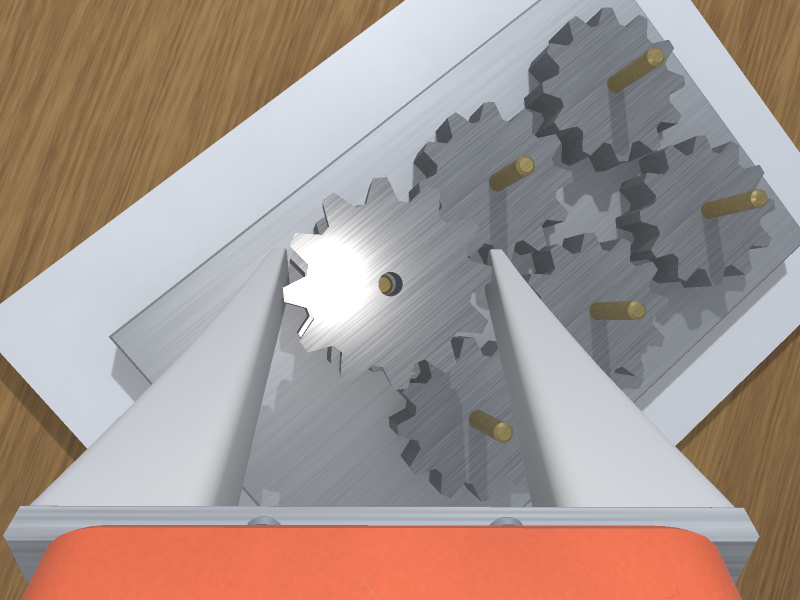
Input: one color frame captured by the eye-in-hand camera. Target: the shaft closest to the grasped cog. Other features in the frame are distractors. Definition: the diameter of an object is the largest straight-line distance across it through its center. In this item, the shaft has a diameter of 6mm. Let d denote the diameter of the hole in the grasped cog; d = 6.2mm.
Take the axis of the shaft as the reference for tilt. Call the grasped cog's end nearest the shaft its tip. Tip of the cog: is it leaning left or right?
Right.

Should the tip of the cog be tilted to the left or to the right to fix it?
The tip should be tilted to the left.

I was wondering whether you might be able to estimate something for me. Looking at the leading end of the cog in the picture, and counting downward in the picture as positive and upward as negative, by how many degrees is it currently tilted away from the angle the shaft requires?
-3°

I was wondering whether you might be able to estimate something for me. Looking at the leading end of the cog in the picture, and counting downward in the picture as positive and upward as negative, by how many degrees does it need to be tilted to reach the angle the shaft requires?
+3°

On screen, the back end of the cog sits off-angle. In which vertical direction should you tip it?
Up
